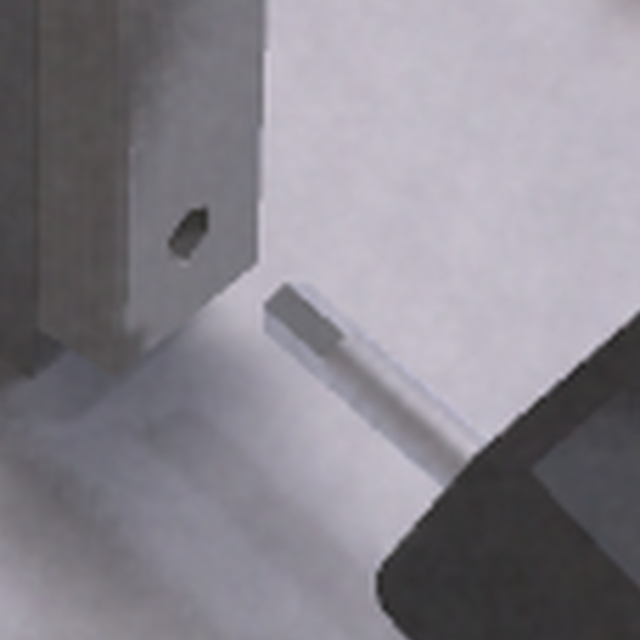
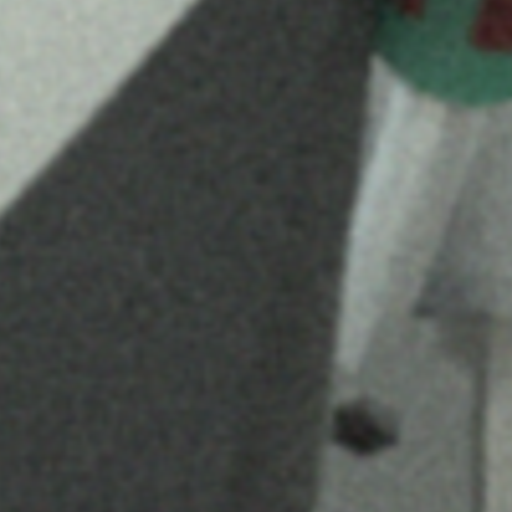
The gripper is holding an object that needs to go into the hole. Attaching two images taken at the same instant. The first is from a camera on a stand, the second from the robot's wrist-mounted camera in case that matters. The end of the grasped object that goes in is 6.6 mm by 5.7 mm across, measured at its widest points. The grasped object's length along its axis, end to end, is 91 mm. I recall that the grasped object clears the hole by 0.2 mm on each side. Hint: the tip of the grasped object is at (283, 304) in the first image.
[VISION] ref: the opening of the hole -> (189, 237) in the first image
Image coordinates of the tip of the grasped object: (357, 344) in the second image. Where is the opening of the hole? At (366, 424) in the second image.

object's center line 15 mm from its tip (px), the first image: (378, 387)

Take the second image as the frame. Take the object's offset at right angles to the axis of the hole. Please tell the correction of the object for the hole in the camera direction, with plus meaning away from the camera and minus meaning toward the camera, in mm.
-1.7 mm
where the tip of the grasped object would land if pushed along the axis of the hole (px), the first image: (191, 247)

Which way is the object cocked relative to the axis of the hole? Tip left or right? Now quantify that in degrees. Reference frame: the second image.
11° left

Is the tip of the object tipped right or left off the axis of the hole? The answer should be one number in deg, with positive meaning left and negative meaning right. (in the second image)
11
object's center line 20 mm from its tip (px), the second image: (396, 231)
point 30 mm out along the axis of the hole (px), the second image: (351, 252)

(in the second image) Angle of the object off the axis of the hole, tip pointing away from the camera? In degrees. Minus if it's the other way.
3

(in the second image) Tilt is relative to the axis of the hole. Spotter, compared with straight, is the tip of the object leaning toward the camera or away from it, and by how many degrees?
Away from the camera, 3°
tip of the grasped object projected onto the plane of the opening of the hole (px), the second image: (363, 408)
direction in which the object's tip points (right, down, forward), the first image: [-0.67, -0.53, 0.52]

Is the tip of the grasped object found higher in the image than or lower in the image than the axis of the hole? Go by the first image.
lower
